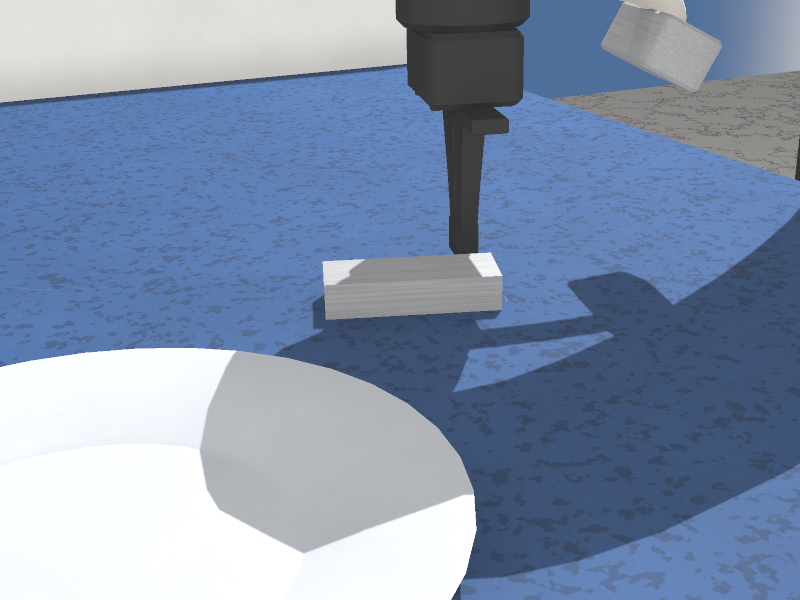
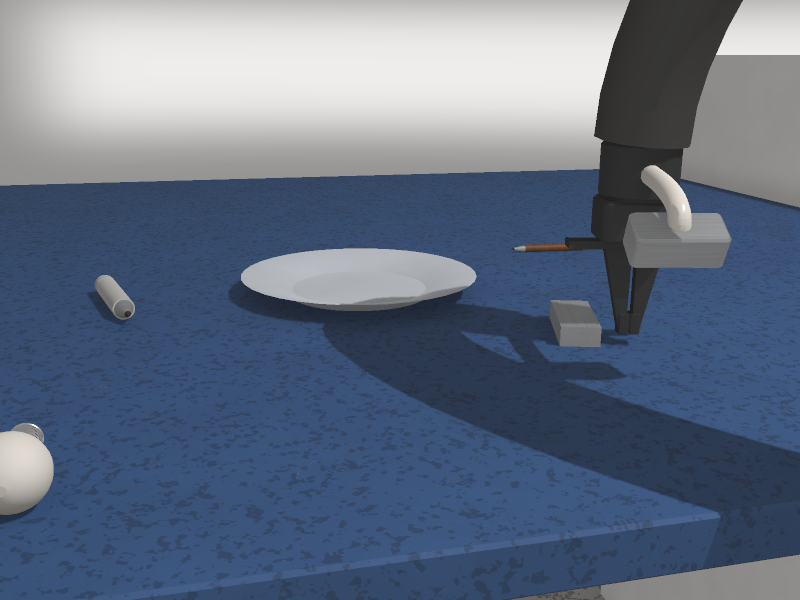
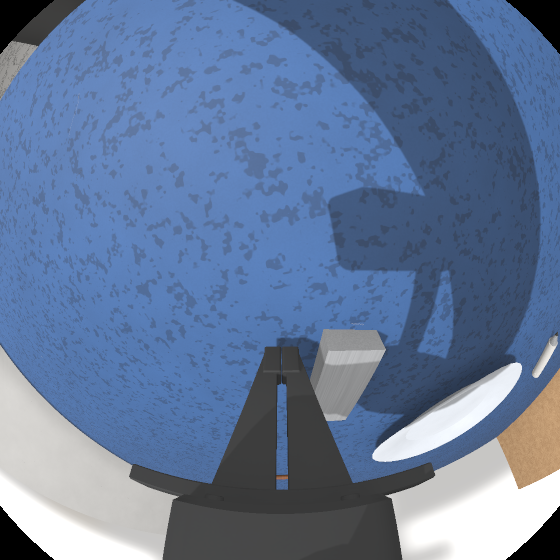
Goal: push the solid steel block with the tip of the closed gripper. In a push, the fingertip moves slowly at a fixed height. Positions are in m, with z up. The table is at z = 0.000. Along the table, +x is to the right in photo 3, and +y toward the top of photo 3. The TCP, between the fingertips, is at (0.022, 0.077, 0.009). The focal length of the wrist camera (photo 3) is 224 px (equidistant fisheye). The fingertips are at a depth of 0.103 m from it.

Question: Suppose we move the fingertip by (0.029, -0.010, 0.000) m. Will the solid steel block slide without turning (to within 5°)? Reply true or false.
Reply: false

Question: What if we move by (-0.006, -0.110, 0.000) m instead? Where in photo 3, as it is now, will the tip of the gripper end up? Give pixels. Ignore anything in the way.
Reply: (273, 437)

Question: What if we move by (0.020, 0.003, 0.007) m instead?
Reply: (326, 359)
